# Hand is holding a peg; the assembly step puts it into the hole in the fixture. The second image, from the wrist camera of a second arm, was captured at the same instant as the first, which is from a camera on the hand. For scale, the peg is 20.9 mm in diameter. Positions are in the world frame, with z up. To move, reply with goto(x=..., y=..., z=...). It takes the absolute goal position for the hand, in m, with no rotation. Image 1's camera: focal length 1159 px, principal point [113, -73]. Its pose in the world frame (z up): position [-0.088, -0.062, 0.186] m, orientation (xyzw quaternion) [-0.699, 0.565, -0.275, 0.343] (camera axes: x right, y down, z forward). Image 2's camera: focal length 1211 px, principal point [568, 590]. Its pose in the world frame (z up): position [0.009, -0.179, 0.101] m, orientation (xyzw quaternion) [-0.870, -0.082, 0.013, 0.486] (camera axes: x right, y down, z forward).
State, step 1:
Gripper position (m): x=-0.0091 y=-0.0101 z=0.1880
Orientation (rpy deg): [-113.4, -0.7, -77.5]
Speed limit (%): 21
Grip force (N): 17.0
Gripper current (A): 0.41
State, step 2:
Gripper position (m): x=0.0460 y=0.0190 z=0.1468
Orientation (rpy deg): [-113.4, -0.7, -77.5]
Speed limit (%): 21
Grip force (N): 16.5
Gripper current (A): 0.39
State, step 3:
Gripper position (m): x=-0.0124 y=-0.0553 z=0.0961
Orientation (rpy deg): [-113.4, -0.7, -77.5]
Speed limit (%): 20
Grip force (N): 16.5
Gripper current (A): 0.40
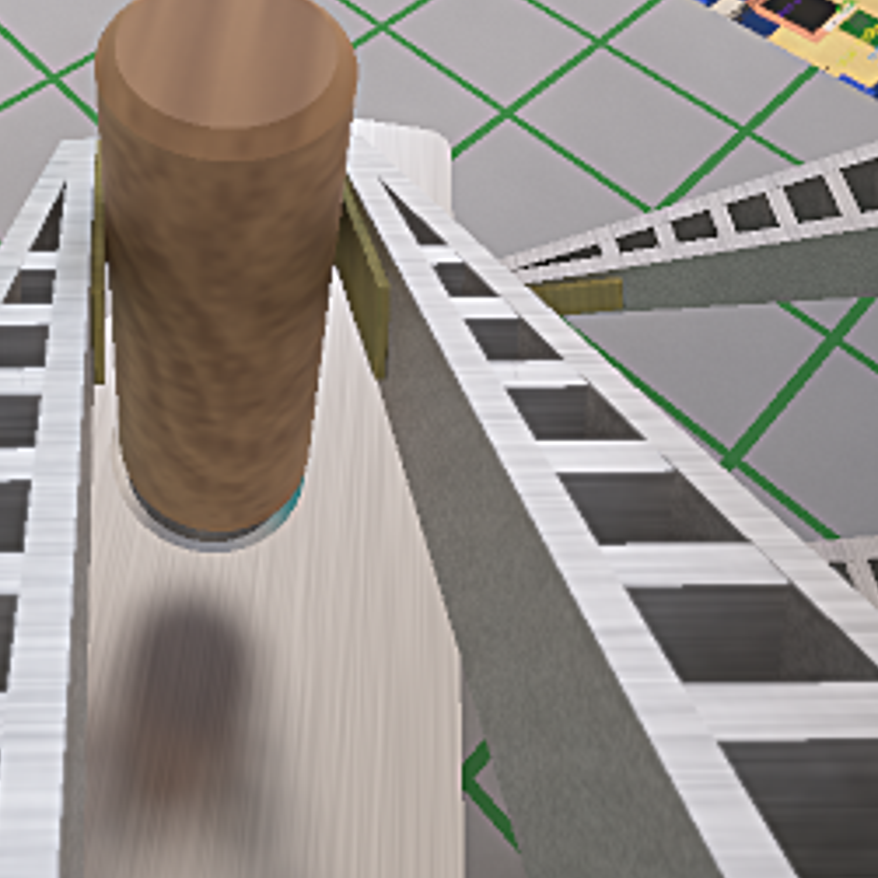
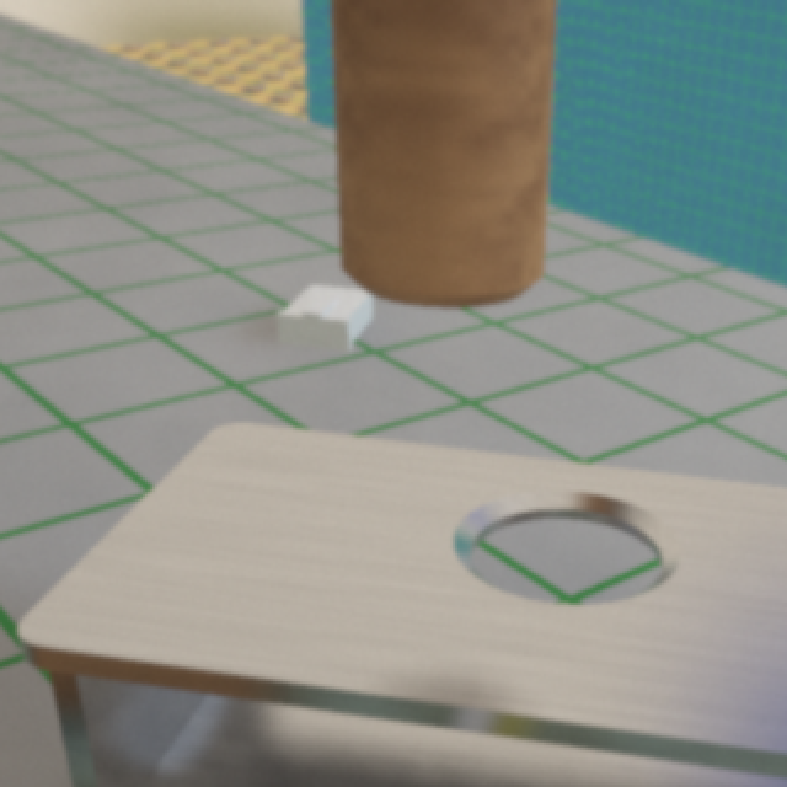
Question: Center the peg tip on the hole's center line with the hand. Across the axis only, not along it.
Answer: goto(x=0.0022, y=-0.0539, z=0.0961)
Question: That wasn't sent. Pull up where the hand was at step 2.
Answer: x=0.0460 y=0.0190 z=0.1468
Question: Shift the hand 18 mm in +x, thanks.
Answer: goto(x=0.0056, y=-0.0553, z=0.0961)
